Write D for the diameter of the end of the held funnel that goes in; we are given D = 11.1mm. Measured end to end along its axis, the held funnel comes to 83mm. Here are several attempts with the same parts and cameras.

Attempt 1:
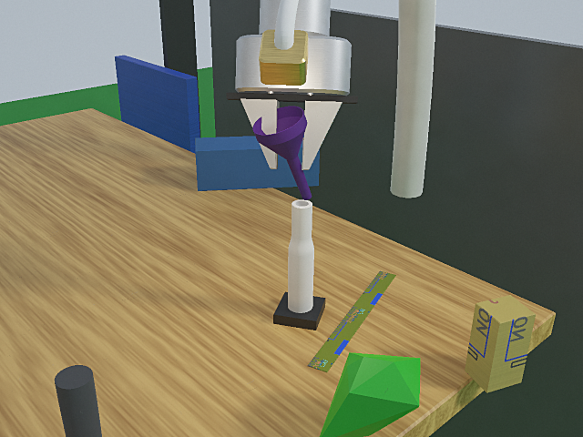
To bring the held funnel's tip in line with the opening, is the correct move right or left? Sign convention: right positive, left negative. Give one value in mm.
-4.6
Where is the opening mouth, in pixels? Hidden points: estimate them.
[302, 203]
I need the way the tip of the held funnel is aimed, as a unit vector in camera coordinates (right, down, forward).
[0.31, 0.77, 0.56]

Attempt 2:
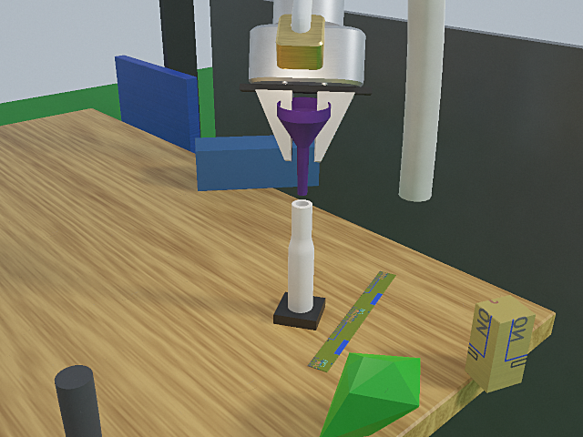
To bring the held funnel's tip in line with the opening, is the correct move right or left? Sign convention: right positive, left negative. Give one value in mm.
0.0
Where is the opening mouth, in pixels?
[302, 203]
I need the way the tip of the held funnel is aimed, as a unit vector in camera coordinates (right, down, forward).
[-0.01, 0.90, 0.44]

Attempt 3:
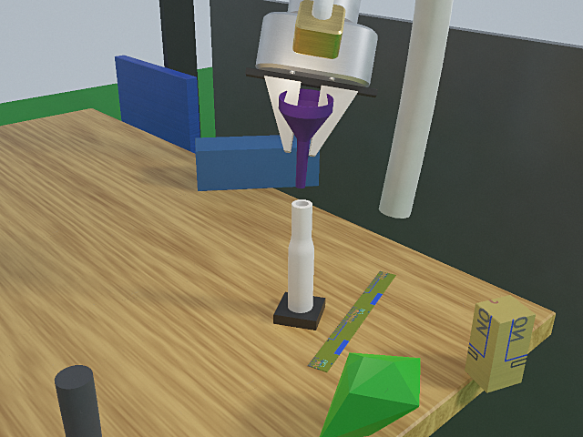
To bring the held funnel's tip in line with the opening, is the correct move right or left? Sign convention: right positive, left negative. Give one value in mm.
1.8
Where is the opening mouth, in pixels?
[302, 203]
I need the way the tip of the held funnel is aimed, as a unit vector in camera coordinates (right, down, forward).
[-0.06, 0.87, 0.50]

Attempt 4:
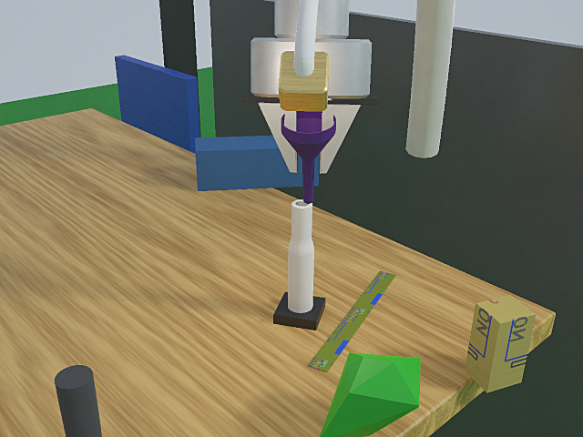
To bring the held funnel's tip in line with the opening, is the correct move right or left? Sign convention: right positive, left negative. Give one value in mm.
-5.7
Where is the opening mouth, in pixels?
[302, 203]
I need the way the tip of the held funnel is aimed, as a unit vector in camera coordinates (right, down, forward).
[0.01, 0.79, 0.61]

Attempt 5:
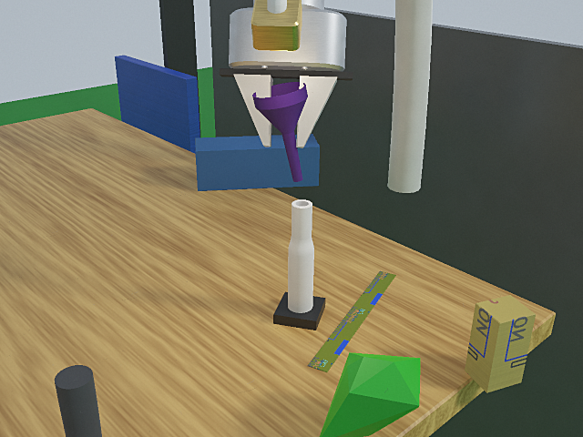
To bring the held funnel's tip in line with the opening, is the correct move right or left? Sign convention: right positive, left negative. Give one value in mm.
4.0
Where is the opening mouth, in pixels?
[302, 203]
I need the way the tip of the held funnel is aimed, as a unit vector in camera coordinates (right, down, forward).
[0.19, 0.89, 0.41]

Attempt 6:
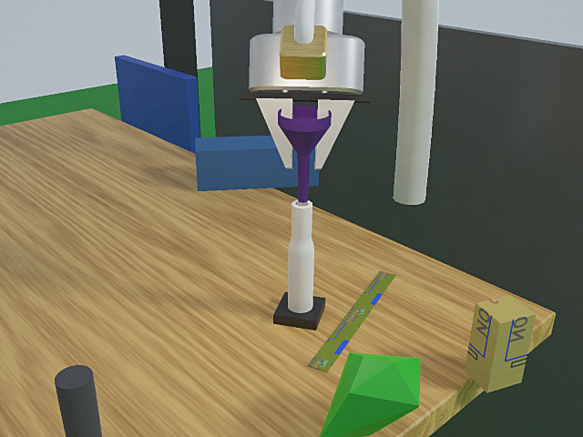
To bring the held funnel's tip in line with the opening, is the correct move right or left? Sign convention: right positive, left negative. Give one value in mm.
-0.7
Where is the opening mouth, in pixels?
[302, 203]
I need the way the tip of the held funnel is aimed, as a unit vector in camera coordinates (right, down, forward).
[-0.01, 0.90, 0.44]

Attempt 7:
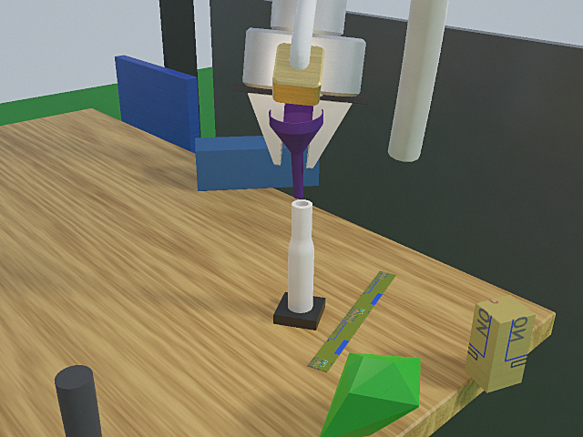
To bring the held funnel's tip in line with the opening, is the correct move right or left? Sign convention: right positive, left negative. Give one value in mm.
3.5
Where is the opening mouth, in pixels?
[302, 203]
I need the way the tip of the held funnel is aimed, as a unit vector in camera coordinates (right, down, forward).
[0.03, 0.84, 0.55]

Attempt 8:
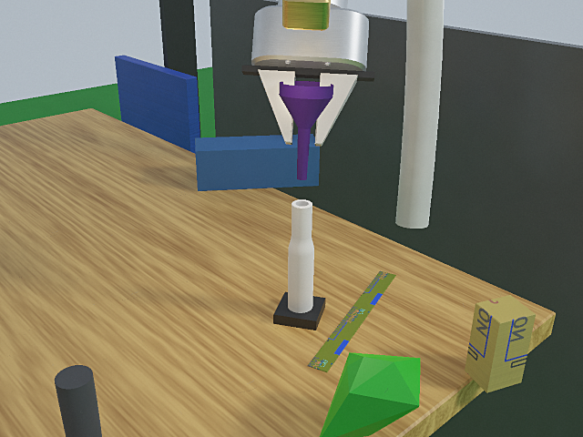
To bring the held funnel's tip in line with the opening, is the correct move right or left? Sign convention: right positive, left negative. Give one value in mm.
0.7
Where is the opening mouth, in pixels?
[302, 203]
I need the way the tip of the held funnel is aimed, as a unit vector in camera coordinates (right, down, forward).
[-0.05, 0.95, 0.31]
